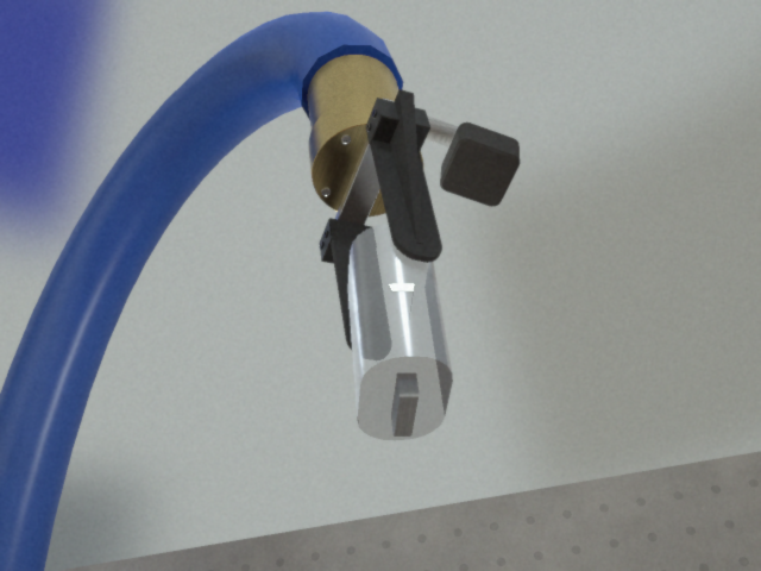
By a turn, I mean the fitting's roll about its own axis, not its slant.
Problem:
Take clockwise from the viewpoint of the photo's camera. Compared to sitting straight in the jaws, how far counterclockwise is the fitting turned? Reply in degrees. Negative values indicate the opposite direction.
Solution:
17

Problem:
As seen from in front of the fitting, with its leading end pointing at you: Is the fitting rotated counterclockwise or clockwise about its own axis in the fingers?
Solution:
counterclockwise

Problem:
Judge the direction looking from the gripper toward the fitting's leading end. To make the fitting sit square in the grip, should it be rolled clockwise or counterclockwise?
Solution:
counterclockwise
